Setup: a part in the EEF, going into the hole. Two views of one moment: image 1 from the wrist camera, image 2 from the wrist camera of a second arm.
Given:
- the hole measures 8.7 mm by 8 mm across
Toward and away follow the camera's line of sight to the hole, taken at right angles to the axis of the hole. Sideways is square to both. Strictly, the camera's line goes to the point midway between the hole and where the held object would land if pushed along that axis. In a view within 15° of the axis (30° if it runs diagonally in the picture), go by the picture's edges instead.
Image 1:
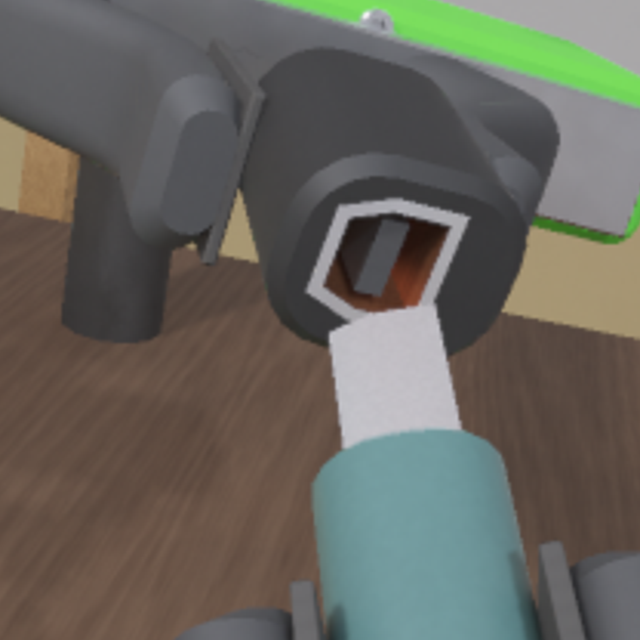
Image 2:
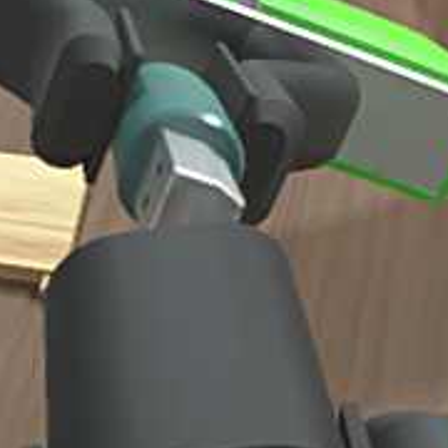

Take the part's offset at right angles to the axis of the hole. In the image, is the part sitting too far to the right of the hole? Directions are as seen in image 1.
No

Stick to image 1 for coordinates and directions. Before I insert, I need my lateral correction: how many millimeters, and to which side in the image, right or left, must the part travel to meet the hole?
2 mm, right

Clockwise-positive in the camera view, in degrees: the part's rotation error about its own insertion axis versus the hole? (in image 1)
-28°

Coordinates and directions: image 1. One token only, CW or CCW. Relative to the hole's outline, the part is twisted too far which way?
CCW

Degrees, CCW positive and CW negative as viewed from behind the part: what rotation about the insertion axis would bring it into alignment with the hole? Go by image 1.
-28°

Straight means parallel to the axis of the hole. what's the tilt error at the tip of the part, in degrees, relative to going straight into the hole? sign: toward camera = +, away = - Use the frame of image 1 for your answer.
+12°

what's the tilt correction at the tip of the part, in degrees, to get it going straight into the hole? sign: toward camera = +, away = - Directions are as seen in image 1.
-12°

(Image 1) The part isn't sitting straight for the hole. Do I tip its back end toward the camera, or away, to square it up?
Toward

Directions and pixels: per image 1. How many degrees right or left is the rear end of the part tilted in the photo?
9° left.

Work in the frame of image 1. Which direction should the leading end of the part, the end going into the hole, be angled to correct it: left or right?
left

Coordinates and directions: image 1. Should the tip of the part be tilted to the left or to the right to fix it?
The tip should be tilted to the left.
